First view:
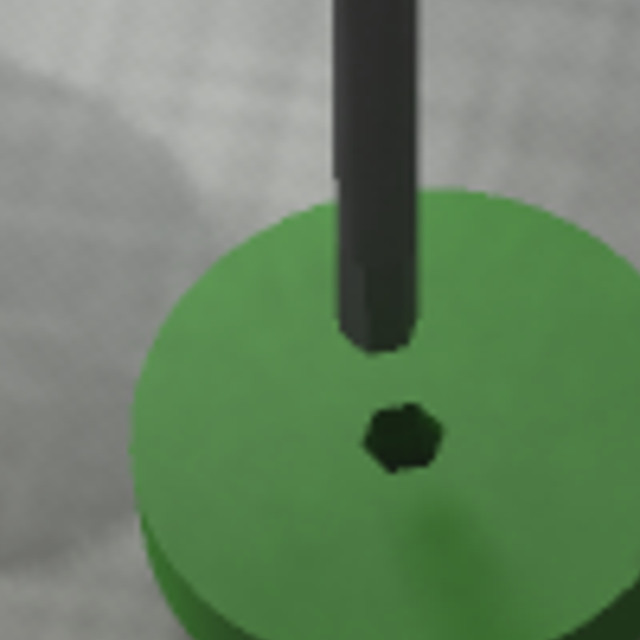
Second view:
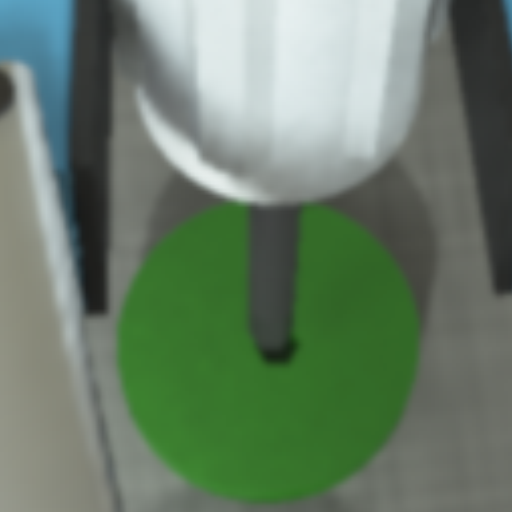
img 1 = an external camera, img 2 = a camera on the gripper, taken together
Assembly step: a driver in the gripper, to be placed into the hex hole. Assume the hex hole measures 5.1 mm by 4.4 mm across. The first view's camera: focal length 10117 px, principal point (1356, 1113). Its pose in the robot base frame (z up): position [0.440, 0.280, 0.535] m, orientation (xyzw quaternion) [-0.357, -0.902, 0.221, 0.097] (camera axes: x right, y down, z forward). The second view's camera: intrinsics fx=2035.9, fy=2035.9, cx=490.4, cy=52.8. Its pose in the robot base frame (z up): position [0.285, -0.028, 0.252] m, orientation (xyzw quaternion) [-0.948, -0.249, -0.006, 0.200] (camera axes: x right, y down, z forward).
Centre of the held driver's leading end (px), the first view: (378, 324)
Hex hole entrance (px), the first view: (403, 437)
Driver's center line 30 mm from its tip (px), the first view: (376, 41)
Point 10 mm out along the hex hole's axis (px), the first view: (392, 346)
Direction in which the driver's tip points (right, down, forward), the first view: [-0.08, 0.45, 0.89]
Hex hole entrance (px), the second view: (277, 344)
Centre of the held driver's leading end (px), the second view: (270, 330)
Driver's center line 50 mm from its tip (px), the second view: (277, 142)
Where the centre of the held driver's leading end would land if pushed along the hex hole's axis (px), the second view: (269, 354)
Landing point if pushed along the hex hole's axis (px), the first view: (390, 421)

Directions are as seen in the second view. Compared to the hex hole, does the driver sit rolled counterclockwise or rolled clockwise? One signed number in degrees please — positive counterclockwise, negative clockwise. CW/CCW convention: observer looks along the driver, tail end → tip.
2

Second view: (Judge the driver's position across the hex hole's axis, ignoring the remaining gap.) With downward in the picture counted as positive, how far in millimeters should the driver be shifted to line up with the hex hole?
-1 mm

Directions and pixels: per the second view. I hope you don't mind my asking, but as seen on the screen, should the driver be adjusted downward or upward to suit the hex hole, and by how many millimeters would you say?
Upward, 1 mm

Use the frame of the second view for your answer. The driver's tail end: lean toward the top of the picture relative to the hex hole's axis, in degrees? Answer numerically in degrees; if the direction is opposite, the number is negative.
4

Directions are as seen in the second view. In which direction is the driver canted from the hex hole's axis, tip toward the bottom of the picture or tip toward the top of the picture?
Down

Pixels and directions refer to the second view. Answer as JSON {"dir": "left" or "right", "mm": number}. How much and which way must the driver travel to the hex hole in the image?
{"dir": "right", "mm": 1}

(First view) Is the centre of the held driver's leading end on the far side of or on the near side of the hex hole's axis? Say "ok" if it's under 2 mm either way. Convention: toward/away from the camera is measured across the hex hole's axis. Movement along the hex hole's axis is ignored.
ok

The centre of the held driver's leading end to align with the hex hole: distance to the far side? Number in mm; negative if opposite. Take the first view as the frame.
-1
